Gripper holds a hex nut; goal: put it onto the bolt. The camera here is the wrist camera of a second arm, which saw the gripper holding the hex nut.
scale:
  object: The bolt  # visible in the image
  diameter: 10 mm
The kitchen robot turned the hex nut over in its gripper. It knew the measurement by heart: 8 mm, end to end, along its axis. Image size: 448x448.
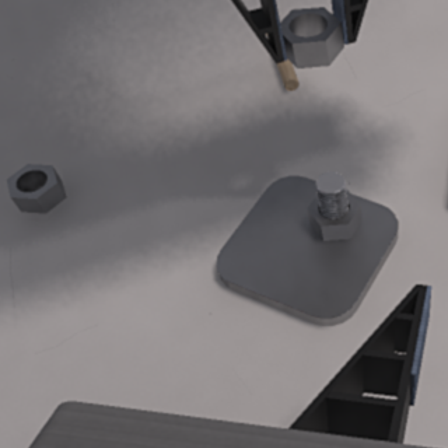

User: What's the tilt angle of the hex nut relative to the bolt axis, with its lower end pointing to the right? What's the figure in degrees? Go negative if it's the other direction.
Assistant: 2

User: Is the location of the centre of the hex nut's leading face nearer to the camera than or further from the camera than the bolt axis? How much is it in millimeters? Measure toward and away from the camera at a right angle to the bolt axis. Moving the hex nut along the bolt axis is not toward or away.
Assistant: further, 14.6 mm

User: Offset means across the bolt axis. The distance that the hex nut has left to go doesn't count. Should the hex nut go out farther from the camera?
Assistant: No
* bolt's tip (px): (330, 181)
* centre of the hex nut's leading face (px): (312, 50)
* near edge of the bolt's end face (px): (331, 192)
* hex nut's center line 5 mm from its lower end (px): (310, 35)
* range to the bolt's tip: 23.1 cm
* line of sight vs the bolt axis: 42°
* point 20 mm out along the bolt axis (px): (324, 137)
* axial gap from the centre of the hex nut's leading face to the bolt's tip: 40.6 mm
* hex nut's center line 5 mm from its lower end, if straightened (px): (310, 36)
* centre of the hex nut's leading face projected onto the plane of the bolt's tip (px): (326, 149)
